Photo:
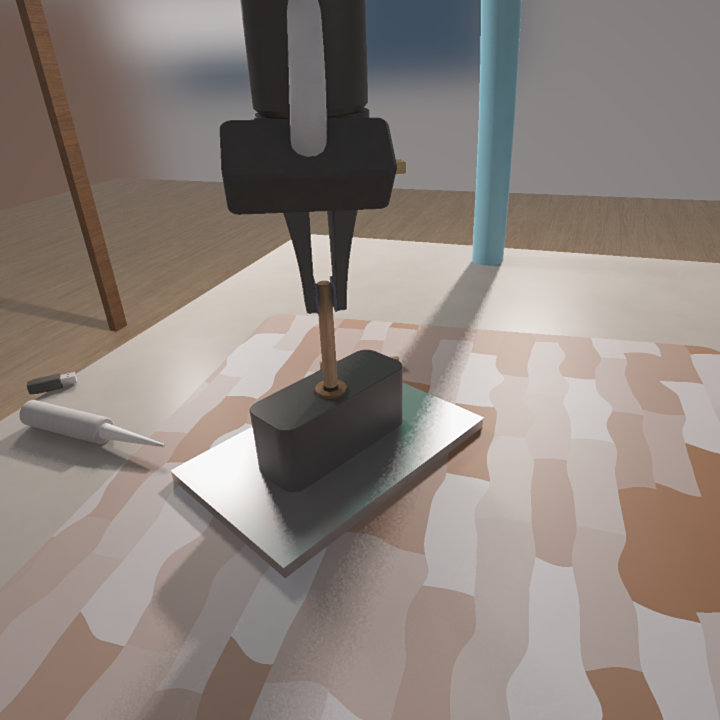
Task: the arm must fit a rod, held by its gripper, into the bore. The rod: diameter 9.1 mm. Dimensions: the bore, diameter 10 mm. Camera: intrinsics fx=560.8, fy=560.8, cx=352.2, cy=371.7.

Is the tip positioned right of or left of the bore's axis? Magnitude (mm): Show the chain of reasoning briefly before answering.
Tip at (330, 385), bore at (330, 387)
Gap along the axis ≈ 1.3 mm
Pushed straight in, it lands at (331, 386)
Its miss has a component of 0.1 px right
Scale that way ≈ 1.55 px/mm
Offset = 0.1 / 1.55 = 0.1 mm
Answer: 0.1 mm right
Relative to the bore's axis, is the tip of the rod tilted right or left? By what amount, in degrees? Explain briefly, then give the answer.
Tip at (330, 385)
50 mm back along its center line: (325, 313)
If it were straight, that would be at (325, 313)
The difference has a component of 0.1 px right
At about 1.67 px/mm, that's 0.1 / 1.67 = 0.1 mm
Its back end leans asin(0.1 / 50) = 0° that way
Answer: 0°
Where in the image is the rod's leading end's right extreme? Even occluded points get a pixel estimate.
(336, 384)
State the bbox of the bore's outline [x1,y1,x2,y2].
[323, 383, 338, 391]
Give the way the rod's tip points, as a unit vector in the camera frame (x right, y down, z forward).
[0.04, 0.86, 0.50]
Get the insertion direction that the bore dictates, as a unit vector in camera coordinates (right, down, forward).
[0.04, 0.87, 0.50]
